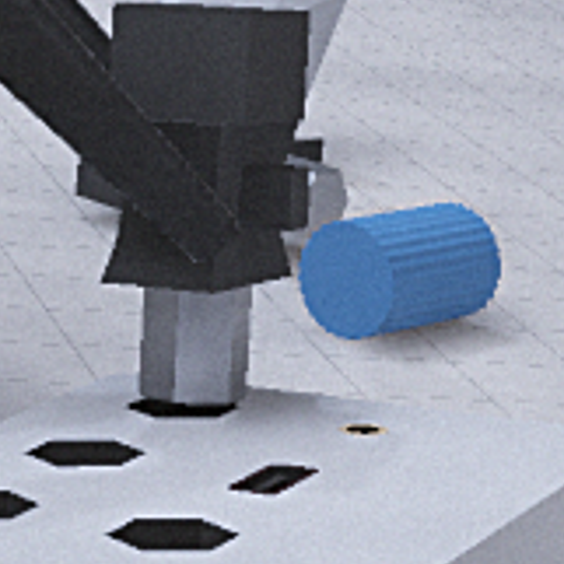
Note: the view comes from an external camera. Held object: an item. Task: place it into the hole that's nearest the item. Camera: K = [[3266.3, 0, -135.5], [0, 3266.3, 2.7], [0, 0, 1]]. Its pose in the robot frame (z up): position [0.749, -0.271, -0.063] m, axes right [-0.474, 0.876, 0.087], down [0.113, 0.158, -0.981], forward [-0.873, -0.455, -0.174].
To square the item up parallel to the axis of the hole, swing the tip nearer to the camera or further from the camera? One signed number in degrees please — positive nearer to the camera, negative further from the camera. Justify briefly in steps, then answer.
If it were straight, the item would be seen about 76° from end-on
It's seen about 83° from end-on
Its tail end leans 83 - 76 = 7° further from the camera, so its tip points nearer to the camera
Answer: -7
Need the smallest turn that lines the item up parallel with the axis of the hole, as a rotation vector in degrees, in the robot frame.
[0, 7, 1]
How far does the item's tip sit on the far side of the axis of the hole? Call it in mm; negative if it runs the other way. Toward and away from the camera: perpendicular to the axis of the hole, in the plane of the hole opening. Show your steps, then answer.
Tip at (192, 397), hole at (182, 406)
Gap along the axis ≈ 1.0 mm
Pushed straight in, it lands at (192, 405)
Its miss has a component of 1.6 px further from the camera
Scale that way ≈ 1.78 px/mm
Offset = 1.6 / 1.78 = 0.9 mm
Answer: +0.9
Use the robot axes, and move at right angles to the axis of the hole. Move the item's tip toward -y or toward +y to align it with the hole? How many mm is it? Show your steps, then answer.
Move to the right ≈ -1.3 mm, along [-0.39, 0.92, 0.10]
Move further from the camera ≈ -0.9 mm, along [-0.92, -0.38, -0.05]
y: -1.3 × 0.92 + -0.9 × -0.38 = -0.9 mm
Answer: -y, 0.9 mm
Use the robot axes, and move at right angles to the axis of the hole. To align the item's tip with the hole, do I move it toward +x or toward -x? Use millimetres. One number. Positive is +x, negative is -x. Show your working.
Move to the right ≈ -1.3 mm, along [-0.39, 0.92, 0.10]
Move further from the camera ≈ -0.9 mm, along [-0.92, -0.38, -0.05]
x: -1.3 × -0.39 + -0.9 × -0.92 = 1.3 mm
Answer: +1.3
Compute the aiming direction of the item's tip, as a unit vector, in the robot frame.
[0.12, 0.10, -0.99]
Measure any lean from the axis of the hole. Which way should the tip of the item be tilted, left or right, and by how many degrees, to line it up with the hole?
Right, 3 degrees
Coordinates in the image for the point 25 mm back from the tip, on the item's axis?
(202, 212)
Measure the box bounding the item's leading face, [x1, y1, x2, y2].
[142, 390, 241, 405]
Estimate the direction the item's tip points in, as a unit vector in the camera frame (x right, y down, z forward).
[-0.05, 1.00, 0.02]
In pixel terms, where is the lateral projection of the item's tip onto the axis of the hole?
(182, 399)
